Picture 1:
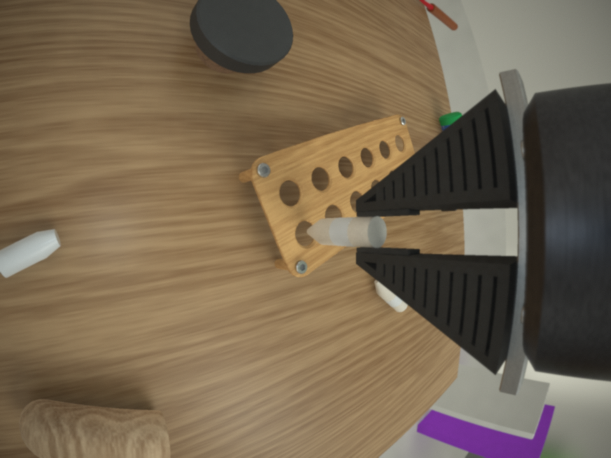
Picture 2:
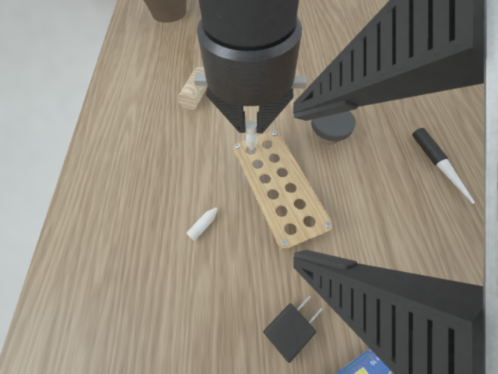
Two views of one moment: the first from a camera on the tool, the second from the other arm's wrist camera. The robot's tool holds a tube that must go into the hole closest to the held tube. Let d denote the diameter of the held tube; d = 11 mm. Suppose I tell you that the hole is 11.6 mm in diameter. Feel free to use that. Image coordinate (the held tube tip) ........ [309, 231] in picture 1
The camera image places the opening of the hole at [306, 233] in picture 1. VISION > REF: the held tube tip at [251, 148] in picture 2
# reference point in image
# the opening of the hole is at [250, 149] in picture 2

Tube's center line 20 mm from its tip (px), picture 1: [341, 231]
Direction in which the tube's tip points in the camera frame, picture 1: [-0.62, -0.01, 0.78]
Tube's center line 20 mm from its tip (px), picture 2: [251, 136]
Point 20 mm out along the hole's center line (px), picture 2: [250, 138]
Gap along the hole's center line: 2 mm
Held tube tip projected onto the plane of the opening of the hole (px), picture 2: [251, 149]
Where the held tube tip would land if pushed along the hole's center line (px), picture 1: [306, 231]
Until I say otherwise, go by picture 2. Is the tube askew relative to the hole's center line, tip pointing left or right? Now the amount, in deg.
0.2 degrees right
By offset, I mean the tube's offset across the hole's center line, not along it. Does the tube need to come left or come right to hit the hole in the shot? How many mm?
Left, 1 mm
